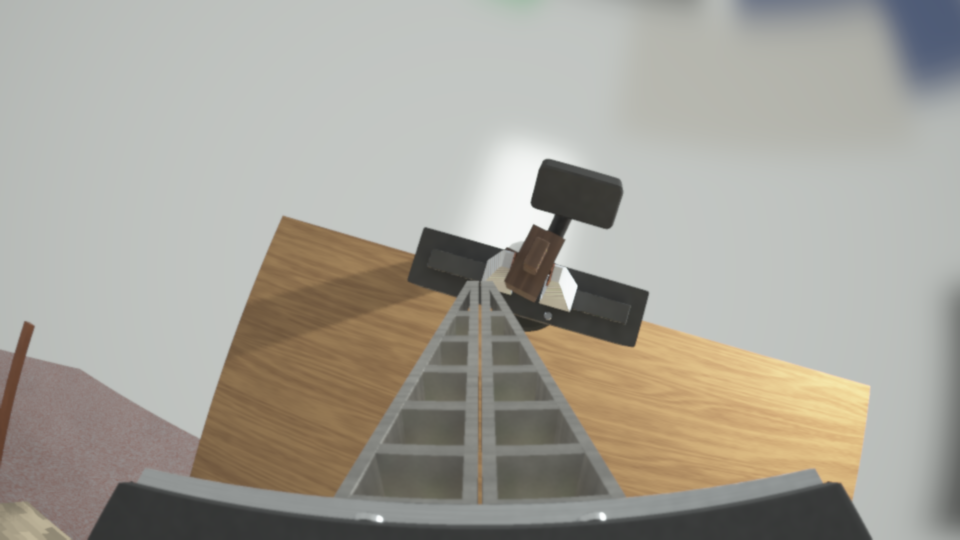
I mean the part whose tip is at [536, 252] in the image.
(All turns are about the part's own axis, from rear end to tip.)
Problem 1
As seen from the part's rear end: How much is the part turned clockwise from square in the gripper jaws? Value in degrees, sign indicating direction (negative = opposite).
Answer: -11

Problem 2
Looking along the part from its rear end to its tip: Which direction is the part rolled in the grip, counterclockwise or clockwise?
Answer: counterclockwise

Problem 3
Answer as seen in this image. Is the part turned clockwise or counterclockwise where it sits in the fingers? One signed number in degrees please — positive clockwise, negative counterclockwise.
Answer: +11
